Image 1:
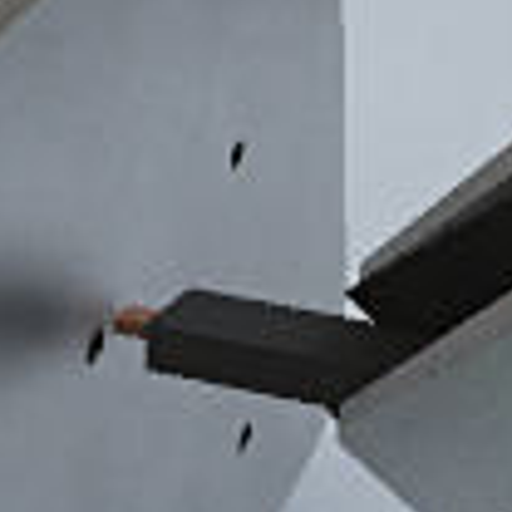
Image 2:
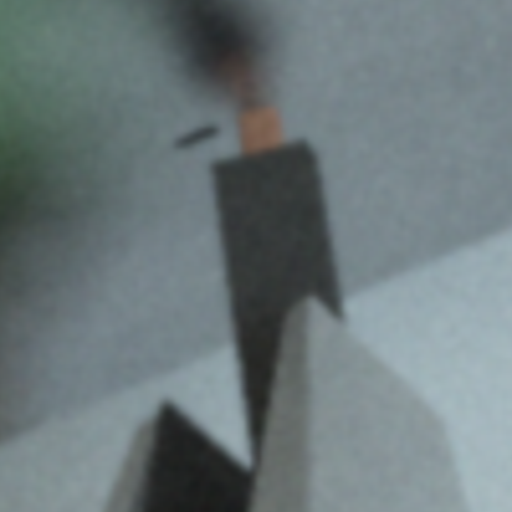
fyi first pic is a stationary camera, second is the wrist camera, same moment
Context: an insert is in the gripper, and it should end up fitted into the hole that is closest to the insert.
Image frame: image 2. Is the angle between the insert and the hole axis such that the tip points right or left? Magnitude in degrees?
8 degrees right
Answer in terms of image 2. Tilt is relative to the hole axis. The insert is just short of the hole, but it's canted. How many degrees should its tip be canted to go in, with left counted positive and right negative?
+8°
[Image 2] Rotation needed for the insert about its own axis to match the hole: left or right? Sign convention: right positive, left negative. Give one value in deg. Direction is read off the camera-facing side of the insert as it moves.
-4
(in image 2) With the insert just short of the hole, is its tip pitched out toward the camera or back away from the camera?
Out toward the camera
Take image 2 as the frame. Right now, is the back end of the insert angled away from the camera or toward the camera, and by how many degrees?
Away from the camera, 2 degrees
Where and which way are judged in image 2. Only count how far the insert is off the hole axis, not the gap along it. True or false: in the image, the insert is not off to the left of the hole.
True
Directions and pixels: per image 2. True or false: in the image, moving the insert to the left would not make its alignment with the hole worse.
True
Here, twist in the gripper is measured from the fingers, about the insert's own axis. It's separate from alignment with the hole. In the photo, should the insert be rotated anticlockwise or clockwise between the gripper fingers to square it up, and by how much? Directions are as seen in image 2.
It should be rotated 20° anticlockwise between the fingers.
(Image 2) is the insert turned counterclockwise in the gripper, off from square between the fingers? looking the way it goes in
no
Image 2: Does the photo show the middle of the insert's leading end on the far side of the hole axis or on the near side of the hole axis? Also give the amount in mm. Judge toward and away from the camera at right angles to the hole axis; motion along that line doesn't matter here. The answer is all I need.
1.4 mm to the near side
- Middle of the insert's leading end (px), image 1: [122, 319]
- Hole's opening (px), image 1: [94, 347]
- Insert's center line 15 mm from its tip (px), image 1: [264, 347]
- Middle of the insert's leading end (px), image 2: [257, 114]
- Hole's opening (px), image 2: [196, 137]
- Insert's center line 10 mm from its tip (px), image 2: [271, 207]
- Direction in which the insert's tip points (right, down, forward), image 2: [-0.14, -0.91, 0.40]
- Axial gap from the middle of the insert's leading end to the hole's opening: 0.5 mm
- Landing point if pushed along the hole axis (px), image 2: [256, 111]
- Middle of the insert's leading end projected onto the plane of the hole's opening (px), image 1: [117, 318]
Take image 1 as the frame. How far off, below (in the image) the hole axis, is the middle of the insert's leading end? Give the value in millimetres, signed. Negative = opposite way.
-3.0
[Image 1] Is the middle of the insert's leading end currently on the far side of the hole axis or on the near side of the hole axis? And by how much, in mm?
5.9 mm to the far side
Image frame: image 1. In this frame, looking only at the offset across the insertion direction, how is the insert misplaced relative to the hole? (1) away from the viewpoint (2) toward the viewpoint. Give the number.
1
